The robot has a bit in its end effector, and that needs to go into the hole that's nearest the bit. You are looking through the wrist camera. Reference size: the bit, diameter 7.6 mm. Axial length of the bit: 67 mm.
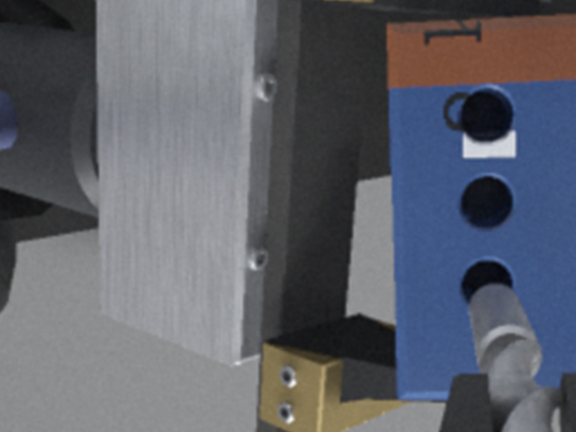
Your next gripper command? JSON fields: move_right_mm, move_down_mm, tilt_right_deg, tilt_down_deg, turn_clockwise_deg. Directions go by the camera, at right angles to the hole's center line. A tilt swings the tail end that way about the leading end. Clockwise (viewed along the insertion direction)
{"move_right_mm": 0.0, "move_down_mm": 0.0, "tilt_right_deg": 0, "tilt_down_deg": 0, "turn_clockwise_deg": 0}

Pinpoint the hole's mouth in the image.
(487,285)

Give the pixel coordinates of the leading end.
(494,308)

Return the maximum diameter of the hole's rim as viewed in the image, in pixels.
52

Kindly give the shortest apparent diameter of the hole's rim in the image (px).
50

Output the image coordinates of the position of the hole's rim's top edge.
(488,259)

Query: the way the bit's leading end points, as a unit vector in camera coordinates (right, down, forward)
[0.09, -0.26, 0.96]

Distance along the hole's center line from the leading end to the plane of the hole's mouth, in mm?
Unclear when looking along the axis: roughly 16 to 32 mm. A look from the side would settle it.

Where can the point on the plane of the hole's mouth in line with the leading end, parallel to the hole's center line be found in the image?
(487,285)
